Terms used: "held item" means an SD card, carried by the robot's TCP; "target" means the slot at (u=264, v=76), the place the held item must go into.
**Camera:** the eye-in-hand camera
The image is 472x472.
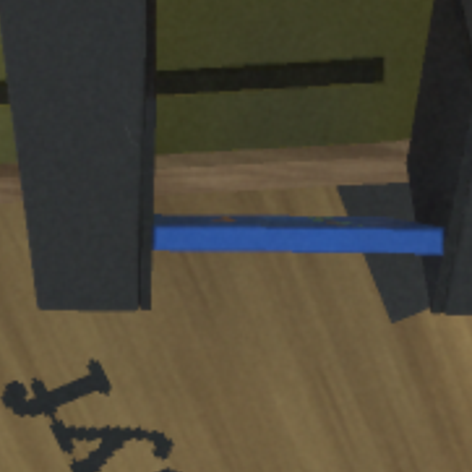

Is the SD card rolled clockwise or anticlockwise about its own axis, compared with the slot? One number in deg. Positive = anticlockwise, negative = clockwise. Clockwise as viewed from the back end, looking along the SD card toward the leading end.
-4

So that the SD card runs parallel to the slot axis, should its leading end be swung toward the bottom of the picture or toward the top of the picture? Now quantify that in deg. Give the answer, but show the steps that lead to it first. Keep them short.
Leading end at [266, 225]
30 mm back along its center line: [295, 238]
If it were straight, that would be at [271, 241]
The difference has a component of 3.1 px toward the top of the picture
At about 12.09 px/mm, that's 3.1 / 12.09 = 0.3 mm
Its back end leans asin(0.3 / 30) = 1° that way, so its leading end points toward the bottom of the picture
=> up, 1°

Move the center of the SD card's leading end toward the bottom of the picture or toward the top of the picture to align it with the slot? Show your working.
Leading end at [266, 225], slot at [264, 76]
Gap along the axis ≈ 3.5 mm
Pushed straight in, it lands at [266, 224]
Its miss has a component of 147.7 px toward the bottom of the picture
Scale that way ≈ 9.94 px/mm
Offset = 147.7 / 9.94 = 14.9 mm
=> up

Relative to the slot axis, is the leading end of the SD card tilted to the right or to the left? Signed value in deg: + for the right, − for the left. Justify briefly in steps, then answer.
Leading end at [266, 225]
30 mm back along its center line: [295, 238]
If it were straight, that would be at [271, 241]
The difference has a component of 24.1 px to the right
At about 12.01 px/mm, that's 24.1 / 12.01 = 2.0 mm
Its back end leans asin(2.0 / 30) = 4° that way, so its leading end points to the left
=> -4
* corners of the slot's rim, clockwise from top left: [144, 71], [384, 57], [384, 82], [145, 96]
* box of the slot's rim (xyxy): [144, 57, 384, 96]
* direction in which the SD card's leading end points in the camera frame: [0.02, -0.21, 0.98]
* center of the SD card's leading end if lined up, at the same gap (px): [264, 75]
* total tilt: 4°
